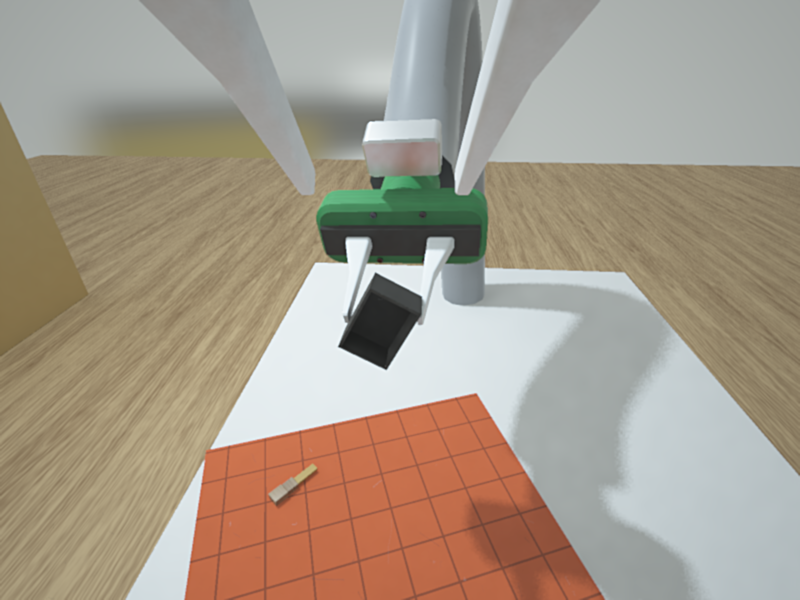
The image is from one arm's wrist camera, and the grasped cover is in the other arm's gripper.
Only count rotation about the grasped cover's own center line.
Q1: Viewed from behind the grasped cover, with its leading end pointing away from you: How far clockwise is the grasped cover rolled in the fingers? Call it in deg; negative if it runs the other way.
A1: -30

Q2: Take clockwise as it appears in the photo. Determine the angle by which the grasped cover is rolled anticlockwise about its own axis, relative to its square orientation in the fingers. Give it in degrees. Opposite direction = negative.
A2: -30

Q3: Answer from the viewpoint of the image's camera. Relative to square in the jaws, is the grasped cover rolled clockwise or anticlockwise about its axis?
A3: Clockwise
